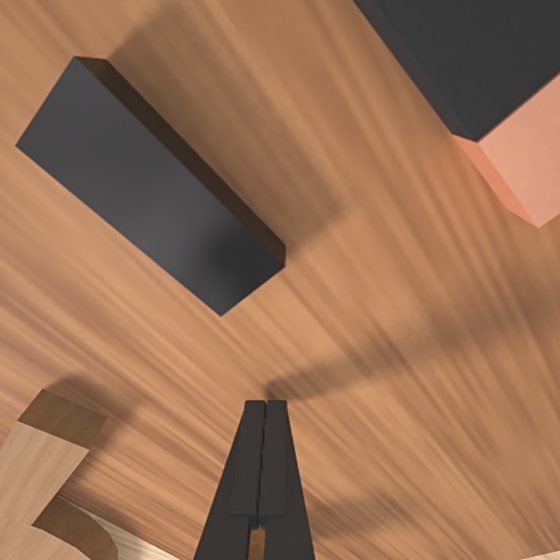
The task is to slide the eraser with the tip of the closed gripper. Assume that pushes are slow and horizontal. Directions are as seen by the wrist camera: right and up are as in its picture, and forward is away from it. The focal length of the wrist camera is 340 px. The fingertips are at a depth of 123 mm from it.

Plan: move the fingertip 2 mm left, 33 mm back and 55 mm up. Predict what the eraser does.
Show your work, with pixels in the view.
The push goes from [266, 408] to [255, 247].
In the view, it goes mostly up.
The center of mass is at [169, 202].
The push's line passes right of the center of mass.
Pushing up, right of the center of mass, turns it counterclockwise.
Answer: It slides, and turns counterclockwise by about 15° (seen from above).
